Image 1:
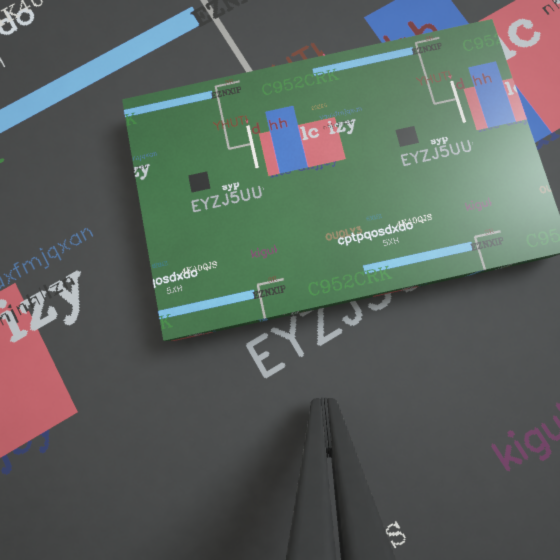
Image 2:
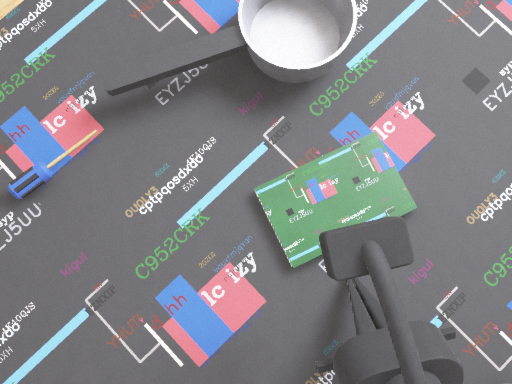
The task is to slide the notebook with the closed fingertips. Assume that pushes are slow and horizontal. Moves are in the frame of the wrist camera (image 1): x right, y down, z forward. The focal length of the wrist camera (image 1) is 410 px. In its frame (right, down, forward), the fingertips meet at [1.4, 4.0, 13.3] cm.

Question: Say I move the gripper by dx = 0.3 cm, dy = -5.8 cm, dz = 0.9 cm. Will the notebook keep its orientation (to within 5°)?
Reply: Yes
